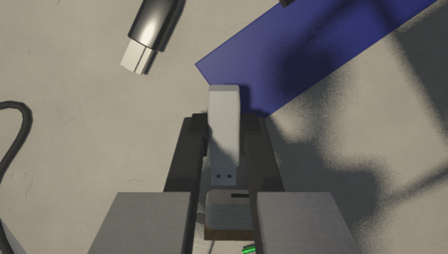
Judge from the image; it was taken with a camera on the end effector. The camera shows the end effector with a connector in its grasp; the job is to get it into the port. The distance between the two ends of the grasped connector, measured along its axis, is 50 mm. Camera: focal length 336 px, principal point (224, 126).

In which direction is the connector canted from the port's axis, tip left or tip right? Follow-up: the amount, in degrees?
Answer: 0 degrees
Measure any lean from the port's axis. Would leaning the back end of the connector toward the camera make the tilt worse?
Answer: Yes
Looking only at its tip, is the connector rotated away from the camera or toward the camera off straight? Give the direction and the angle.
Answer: Away from the camera, 12°
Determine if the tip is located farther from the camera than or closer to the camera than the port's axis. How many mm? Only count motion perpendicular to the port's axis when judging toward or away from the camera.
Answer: 6 mm closer
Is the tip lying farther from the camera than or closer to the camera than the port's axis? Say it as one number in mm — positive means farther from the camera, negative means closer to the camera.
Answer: -6
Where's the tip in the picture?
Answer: (223, 183)
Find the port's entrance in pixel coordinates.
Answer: (243, 195)
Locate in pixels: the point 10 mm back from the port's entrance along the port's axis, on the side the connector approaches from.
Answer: (243, 177)
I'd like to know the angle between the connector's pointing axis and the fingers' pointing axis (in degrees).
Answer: 90
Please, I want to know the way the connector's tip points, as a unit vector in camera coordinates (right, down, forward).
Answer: [0.00, 0.92, 0.40]
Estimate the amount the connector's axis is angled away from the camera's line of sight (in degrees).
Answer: 57
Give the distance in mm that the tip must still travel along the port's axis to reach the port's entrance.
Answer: 9 mm
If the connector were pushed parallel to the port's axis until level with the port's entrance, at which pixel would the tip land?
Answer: (223, 200)
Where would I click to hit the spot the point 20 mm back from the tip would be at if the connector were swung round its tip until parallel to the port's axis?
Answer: (224, 145)
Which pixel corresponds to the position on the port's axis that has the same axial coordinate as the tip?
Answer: (243, 179)
